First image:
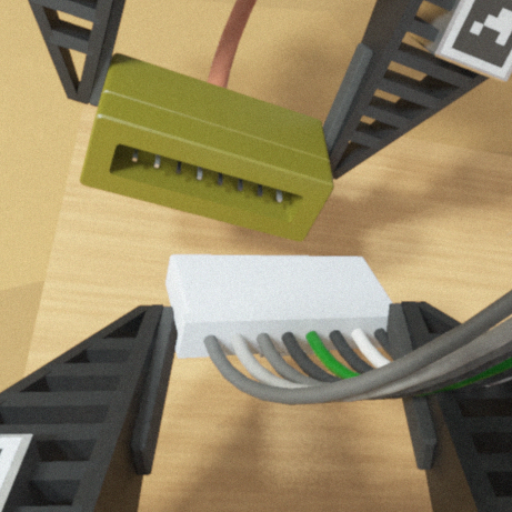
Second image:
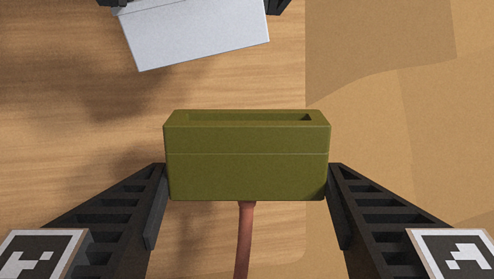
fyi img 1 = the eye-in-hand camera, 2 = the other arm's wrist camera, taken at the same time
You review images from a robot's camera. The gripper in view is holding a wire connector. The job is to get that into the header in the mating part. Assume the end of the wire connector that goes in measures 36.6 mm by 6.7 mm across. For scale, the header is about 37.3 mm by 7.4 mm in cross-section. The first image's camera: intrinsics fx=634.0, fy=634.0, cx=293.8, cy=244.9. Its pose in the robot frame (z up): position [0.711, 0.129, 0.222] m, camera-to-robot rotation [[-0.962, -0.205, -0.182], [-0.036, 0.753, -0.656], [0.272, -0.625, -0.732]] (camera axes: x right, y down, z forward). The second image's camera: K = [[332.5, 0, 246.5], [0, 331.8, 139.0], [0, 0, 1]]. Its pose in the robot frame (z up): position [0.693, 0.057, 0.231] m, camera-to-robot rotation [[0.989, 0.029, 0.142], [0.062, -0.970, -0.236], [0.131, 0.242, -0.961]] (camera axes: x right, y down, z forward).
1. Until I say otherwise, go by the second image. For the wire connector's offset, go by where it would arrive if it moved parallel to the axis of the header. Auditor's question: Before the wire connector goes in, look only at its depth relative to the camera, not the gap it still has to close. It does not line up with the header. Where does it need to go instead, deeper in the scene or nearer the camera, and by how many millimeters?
Nearer the camera, 2 mm

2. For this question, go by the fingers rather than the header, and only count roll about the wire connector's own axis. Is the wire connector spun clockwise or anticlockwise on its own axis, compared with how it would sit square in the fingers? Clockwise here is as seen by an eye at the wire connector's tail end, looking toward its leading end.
Clockwise

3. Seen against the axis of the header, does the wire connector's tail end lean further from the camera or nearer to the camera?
Nearer

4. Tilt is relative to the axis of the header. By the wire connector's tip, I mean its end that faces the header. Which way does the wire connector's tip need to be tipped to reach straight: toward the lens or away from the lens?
Toward the lens, by 9.7°.

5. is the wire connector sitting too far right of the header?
no

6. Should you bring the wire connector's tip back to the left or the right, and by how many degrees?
The left, 11.5°

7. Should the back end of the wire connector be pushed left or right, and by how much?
Right, 11.5°

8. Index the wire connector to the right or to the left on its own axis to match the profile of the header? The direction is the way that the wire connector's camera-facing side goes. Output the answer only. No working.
Left
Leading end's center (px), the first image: (269, 269)
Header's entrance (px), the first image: (209, 185)
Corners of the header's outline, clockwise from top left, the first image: (116, 142), (305, 196), (291, 223), (108, 173)
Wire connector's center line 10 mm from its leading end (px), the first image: (285, 306)
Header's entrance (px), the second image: (247, 116)
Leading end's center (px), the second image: (204, 54)
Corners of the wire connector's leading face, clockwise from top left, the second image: (141, 65), (265, 36), (270, 42), (138, 73)
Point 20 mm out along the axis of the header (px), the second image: (247, 47)
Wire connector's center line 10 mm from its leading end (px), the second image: (194, 17)
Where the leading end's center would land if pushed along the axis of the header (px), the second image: (206, 115)
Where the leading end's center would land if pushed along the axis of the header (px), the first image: (265, 206)

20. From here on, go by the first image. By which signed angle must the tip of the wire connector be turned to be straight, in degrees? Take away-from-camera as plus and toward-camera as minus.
-6.0°
